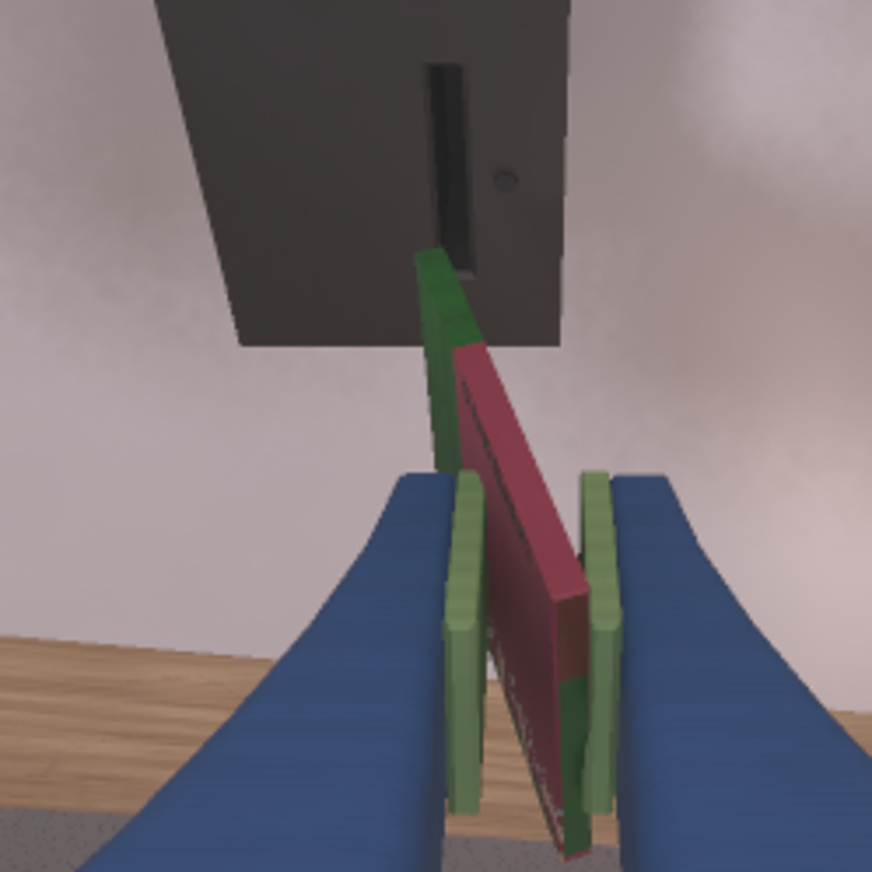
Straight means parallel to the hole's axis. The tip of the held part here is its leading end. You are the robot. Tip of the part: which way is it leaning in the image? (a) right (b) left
b
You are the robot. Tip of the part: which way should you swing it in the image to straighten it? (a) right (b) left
a
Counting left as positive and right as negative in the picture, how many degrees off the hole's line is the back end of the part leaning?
-16°
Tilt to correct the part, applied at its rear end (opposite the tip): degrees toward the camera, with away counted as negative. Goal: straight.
-15°
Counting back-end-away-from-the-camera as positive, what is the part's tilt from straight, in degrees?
-15 degrees
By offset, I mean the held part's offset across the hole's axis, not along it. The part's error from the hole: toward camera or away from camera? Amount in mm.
Away from camera, 3.9 mm.
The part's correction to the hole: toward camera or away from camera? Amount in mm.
Toward camera, 3.9 mm.
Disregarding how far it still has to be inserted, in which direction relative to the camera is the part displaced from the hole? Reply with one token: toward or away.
away
